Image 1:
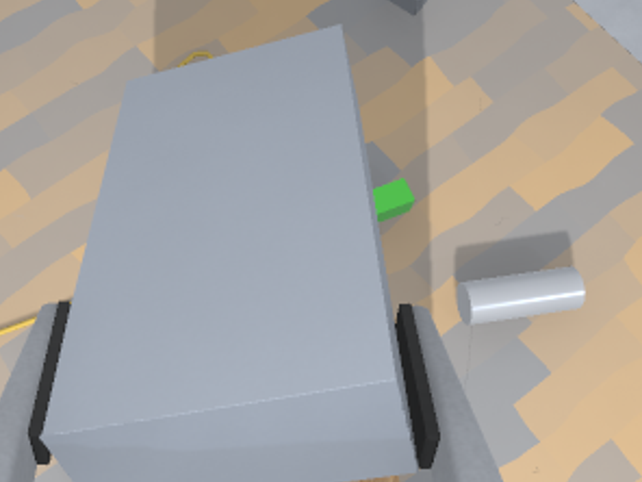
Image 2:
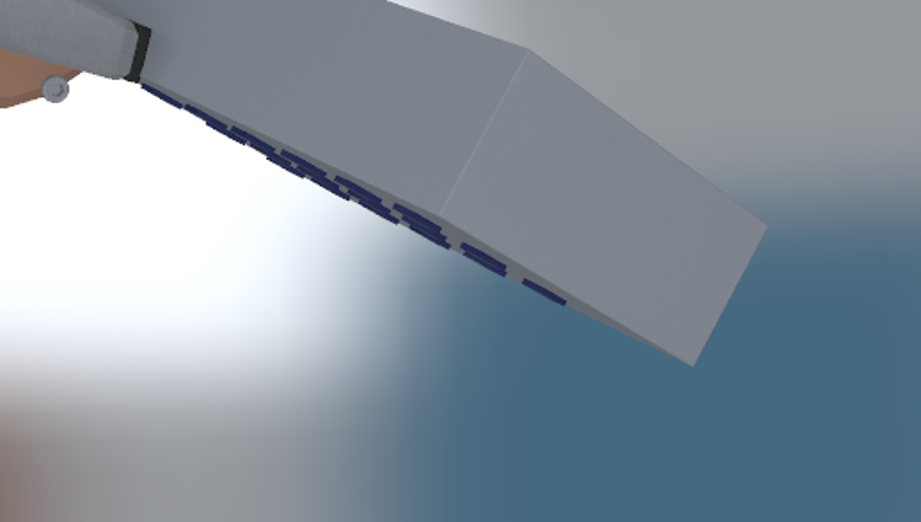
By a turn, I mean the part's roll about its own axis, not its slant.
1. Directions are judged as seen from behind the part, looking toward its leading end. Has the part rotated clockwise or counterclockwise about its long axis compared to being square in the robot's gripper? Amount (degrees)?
counterclockwise, 17 degrees
